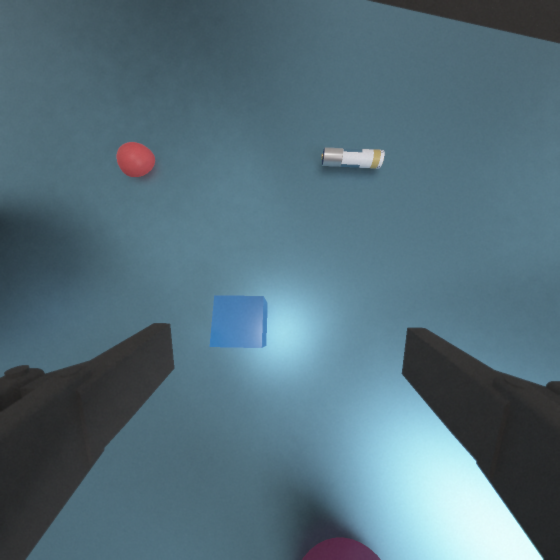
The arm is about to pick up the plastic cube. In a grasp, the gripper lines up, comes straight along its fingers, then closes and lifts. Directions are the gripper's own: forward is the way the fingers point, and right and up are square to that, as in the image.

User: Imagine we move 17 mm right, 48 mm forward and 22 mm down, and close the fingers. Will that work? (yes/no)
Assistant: no

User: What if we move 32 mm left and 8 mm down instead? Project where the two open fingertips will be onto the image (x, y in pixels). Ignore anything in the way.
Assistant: [109, 360] and [333, 365]

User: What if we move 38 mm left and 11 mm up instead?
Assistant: [90, 324] and [321, 328]

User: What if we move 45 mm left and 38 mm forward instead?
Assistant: [133, 317] and [301, 320]
